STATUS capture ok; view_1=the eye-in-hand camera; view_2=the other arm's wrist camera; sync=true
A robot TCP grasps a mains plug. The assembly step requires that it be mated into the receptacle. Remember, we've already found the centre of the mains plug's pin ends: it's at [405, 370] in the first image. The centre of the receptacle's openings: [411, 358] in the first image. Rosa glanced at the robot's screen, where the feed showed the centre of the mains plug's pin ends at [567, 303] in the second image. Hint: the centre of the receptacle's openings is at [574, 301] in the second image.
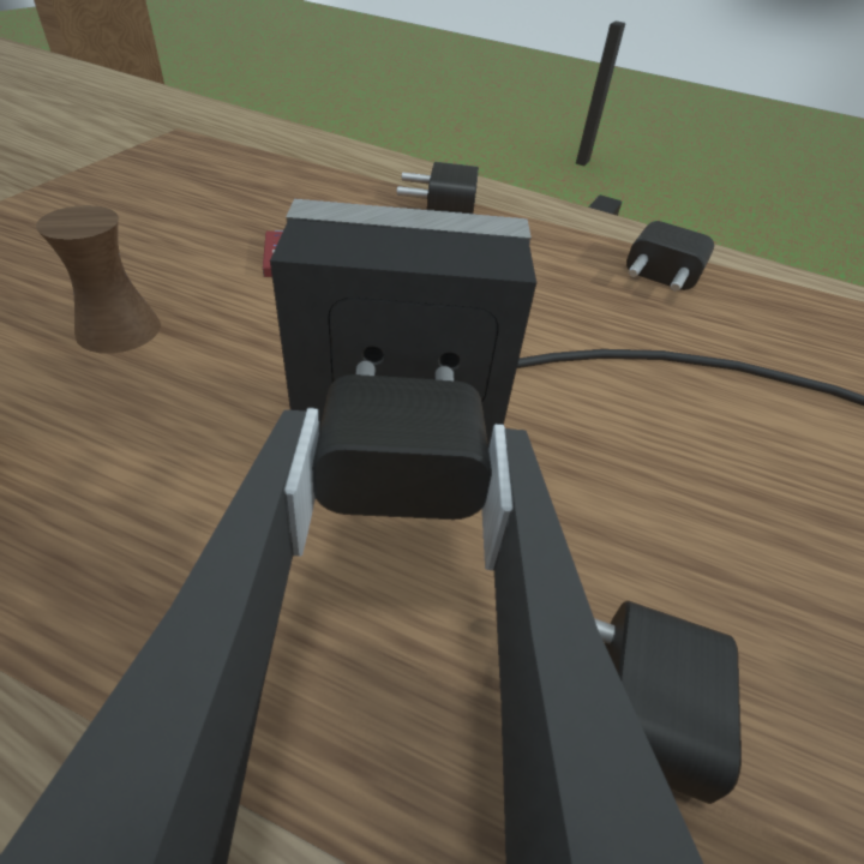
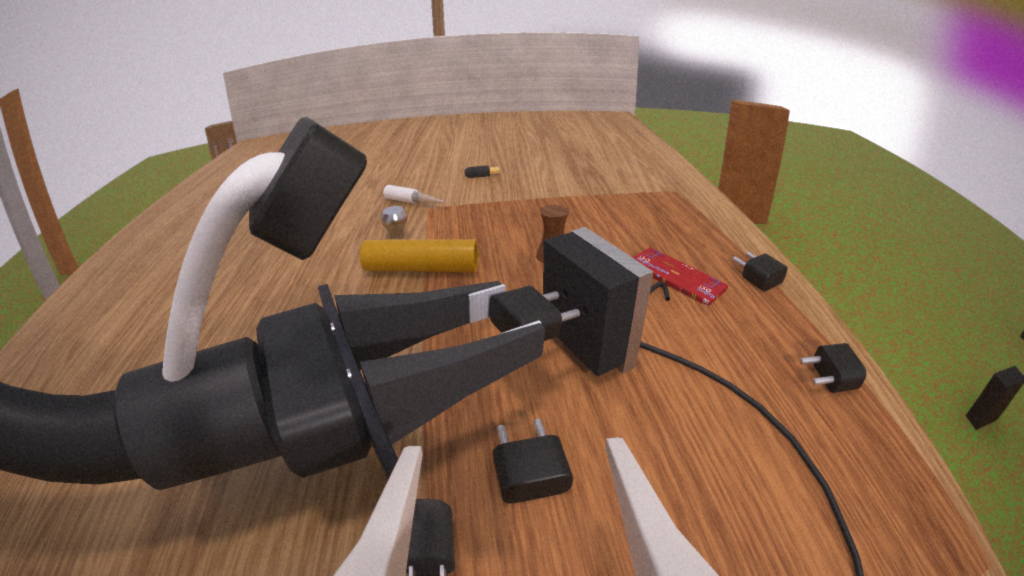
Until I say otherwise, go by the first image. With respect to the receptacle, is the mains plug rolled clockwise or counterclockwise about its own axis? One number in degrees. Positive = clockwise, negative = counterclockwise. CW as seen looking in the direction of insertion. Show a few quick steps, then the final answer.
Across its tip, its midline runs from [357, 367] to [452, 373]
Matched to the receptacle, that would run from [357, 367] to [452, 372]
So it's rolled about 1° clockwise
Answer: 1
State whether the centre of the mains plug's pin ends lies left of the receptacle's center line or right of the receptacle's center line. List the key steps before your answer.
Tip at [405, 370], receptacle at [411, 358]
Gap along the axis ≈ 3.9 mm
Pushed straight in, it lands at [406, 360]
Its miss has a component of 5.2 px left
Scale that way ≈ 4.04 px/mm
Offset = 5.2 / 4.04 = 1.3 mm
Answer: left
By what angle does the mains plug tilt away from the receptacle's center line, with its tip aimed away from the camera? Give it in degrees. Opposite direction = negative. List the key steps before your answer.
If it were straight, the mains plug would be seen about 39° from end-on
It's seen about 32° from end-on
Its tail end leans 39 - 32 = 7° toward the camera, so its tip points away from the camera
Answer: 7
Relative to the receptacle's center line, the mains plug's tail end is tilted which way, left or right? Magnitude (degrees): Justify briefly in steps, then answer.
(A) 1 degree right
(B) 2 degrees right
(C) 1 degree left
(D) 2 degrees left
Tip at [405, 370]
30 mm back along its center line: [403, 449]
If it were straight, that would be at [396, 462]
The difference has a component of 5.3 px right
At about 4.9 px/mm, that's 5.3 / 4.9 = 1.1 mm
Its tail end leans asin(1.1 / 30) = 2° that way, so its tip points left
Answer: B
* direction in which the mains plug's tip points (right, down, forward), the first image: [-0.02, -0.62, 0.78]
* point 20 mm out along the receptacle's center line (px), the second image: [544, 313]
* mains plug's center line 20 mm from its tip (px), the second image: [537, 312]
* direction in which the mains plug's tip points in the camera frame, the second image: [0.85, -0.21, 0.49]
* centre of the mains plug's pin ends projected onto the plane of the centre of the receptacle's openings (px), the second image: [572, 301]
